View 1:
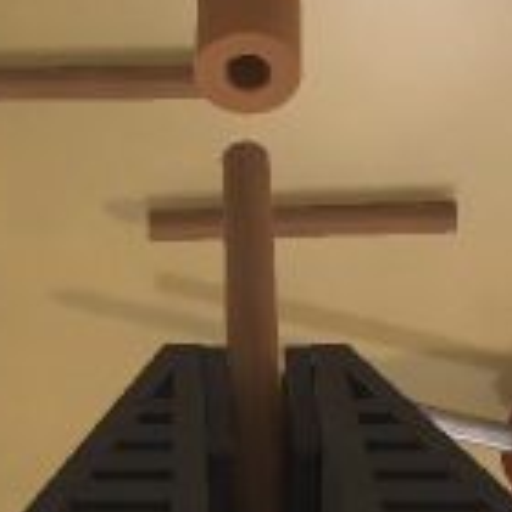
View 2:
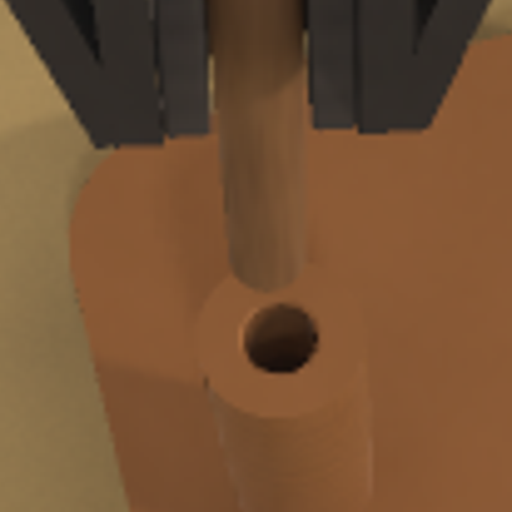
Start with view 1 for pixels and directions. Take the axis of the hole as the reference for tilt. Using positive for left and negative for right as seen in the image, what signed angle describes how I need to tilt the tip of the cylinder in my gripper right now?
-2°
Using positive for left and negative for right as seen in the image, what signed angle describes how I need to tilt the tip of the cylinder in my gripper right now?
-2°
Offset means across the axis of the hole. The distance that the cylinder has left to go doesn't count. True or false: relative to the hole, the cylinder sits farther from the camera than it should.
False
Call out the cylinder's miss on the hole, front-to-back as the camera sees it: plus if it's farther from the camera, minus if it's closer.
-0.6 mm
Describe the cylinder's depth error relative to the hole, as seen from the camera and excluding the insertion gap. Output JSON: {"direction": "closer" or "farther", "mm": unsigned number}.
{"direction": "closer", "mm": 0.6}
